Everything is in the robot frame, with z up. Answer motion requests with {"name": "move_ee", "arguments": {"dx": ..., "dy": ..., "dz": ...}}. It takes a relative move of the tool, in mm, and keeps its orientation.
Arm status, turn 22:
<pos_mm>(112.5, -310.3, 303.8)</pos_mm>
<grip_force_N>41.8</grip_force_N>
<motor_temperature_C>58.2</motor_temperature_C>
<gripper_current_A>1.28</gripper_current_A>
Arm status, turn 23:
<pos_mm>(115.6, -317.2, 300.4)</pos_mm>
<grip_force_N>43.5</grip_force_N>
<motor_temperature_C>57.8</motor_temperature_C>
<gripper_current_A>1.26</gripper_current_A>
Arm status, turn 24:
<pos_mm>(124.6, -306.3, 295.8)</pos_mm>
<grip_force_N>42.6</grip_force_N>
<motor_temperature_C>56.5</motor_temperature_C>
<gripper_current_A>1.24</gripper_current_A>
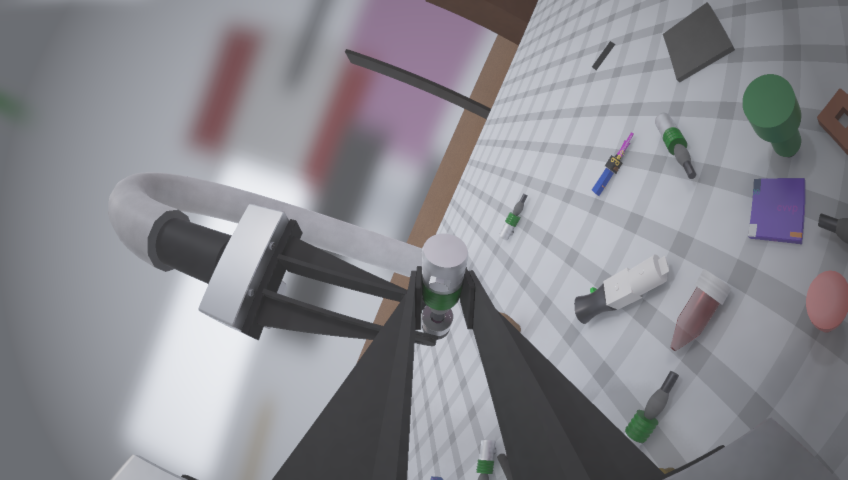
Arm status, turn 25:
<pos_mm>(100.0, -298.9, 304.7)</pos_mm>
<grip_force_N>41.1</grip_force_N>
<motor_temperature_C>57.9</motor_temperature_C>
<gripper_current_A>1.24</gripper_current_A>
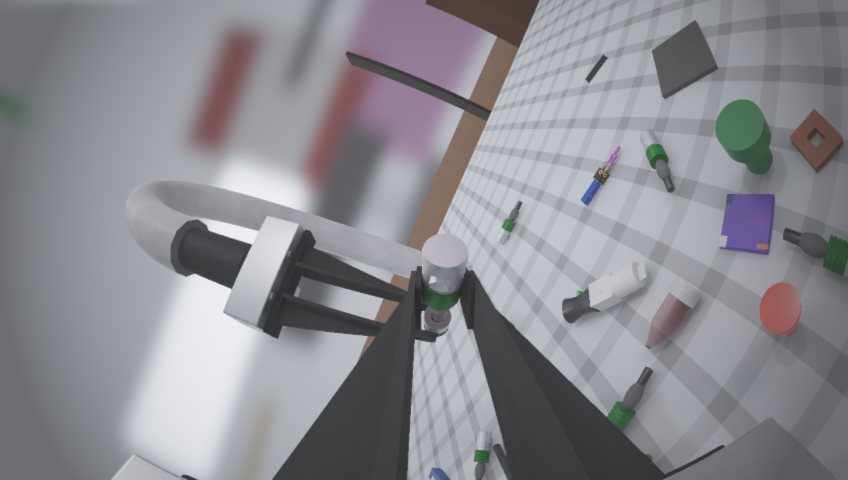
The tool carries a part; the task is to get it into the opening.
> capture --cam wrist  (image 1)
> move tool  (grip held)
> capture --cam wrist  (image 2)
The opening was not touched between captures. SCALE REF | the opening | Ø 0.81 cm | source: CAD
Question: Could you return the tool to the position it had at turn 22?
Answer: {"name": "move_ee", "arguments": {"dx": 12.5, "dy": -11.4, "dz": -0.9}}
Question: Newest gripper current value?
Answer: 1.24 A
